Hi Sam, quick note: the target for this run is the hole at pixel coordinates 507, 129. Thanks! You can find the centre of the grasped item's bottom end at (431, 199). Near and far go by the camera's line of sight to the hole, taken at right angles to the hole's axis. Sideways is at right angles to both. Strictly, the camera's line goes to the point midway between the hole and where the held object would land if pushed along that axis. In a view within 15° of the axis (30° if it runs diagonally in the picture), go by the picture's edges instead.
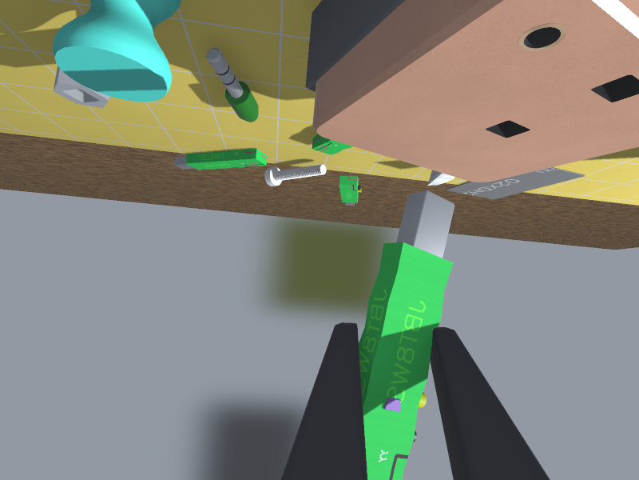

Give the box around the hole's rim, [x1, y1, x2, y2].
[484, 119, 531, 138]
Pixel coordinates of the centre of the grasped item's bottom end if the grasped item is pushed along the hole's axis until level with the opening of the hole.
(435, 104)
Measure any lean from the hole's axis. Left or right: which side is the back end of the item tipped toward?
Left
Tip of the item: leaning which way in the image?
Right
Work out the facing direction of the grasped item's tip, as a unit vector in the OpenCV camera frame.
[0.28, -0.94, 0.17]
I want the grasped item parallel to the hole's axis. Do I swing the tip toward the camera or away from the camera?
Toward
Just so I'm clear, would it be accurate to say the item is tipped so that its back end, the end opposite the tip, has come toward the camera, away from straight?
Yes
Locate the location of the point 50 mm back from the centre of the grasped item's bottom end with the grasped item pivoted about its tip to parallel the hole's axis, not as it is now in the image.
(423, 404)
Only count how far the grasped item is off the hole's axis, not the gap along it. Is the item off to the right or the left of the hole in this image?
The left
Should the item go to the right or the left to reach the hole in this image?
The right
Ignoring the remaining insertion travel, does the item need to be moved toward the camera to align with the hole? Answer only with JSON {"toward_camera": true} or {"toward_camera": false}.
{"toward_camera": false}
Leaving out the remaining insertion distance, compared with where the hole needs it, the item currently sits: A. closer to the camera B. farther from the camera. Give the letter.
A
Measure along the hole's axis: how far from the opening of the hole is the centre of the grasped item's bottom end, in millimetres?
26 mm
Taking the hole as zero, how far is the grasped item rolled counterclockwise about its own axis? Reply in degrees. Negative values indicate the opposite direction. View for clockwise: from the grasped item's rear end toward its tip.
4
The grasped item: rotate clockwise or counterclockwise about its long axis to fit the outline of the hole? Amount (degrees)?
Clockwise, 4 deg
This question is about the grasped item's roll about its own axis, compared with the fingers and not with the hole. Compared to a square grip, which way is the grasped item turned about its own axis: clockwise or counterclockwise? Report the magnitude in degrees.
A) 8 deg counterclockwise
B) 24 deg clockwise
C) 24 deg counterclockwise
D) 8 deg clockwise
B
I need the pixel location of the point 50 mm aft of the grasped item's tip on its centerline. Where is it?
(382, 399)
